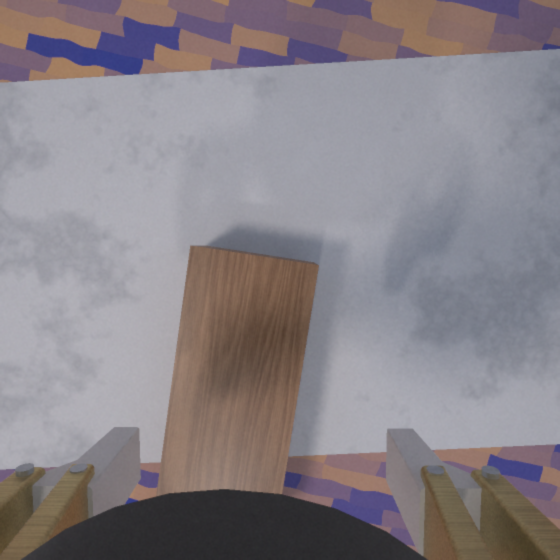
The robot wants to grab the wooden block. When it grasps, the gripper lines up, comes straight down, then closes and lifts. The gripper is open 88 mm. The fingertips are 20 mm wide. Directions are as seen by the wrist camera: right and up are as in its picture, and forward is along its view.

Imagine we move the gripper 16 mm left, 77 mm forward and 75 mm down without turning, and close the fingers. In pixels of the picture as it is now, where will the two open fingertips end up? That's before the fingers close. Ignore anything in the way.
[156, 532] and [319, 534]

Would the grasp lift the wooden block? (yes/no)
no
